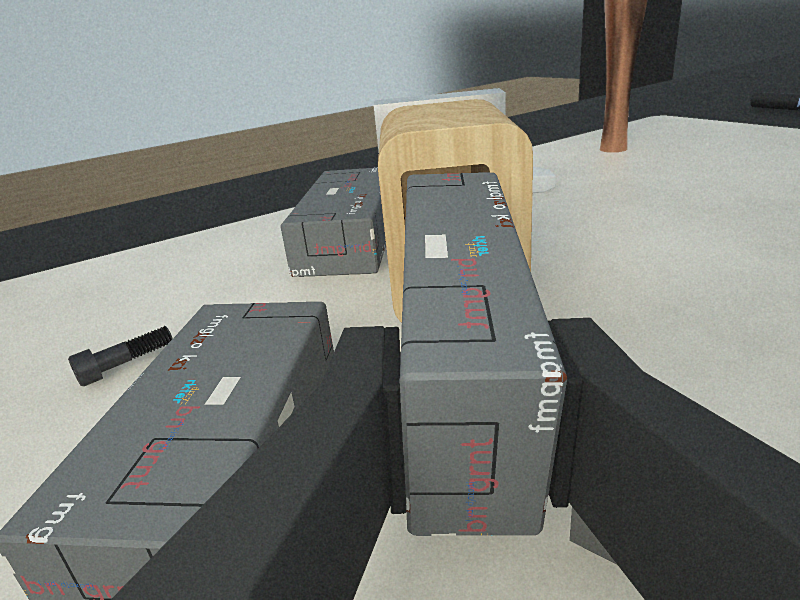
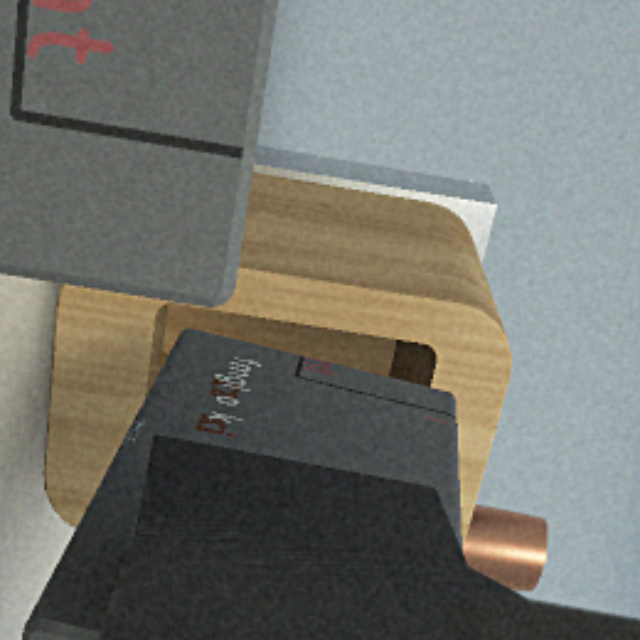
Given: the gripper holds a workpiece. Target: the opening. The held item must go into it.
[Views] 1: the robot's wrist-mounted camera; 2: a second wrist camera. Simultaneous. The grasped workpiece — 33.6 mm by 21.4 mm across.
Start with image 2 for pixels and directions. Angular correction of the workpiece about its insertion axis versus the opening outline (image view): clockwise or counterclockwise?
counterclockwise
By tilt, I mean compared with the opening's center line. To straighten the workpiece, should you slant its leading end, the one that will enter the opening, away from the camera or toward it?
toward
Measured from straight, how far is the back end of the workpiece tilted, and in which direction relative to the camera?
4°, toward the camera
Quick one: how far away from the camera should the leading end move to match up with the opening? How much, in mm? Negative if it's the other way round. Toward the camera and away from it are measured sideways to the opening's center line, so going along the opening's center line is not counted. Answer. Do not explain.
-0.4
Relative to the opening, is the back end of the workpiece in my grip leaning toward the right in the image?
No
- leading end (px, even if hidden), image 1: (451, 236)
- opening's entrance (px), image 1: (448, 232)
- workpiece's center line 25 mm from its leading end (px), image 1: (457, 288)
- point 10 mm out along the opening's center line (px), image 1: (451, 246)
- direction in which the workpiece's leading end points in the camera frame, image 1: [0.02, -0.54, 0.84]
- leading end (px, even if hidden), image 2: (299, 441)
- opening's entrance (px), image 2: (284, 410)
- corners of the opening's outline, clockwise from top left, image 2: (156, 300), (440, 346), (400, 510), (136, 470)
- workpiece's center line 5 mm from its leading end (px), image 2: (296, 457)
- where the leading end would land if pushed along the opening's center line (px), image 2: (299, 413)
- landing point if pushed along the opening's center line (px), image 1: (448, 225)
